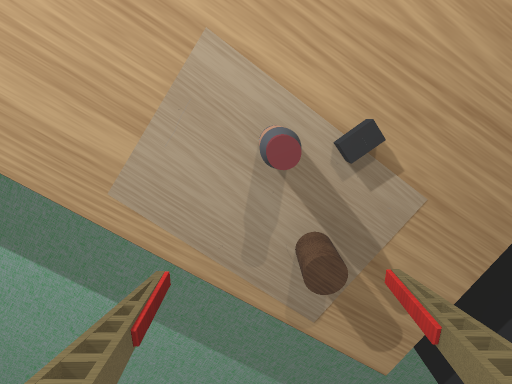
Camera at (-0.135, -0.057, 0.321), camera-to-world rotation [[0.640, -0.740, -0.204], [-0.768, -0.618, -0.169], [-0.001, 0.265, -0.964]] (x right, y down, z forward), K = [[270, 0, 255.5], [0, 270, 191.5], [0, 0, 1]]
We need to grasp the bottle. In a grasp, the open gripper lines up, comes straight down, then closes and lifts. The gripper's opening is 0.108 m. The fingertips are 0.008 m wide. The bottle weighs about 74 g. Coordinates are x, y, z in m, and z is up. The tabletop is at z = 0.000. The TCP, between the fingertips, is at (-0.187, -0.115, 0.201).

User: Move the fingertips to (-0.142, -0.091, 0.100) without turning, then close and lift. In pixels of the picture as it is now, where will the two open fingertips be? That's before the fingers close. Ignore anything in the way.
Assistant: (216, 152) and (348, 151)

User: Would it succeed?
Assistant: Yes.

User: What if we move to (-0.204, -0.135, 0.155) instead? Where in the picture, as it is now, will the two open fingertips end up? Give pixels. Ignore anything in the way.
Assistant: (200, 271) and (356, 269)

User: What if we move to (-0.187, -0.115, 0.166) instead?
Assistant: (187, 245) and (359, 244)

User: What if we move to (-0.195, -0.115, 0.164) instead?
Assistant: (181, 251) and (349, 250)

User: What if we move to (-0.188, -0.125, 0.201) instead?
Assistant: (185, 290) and (396, 288)
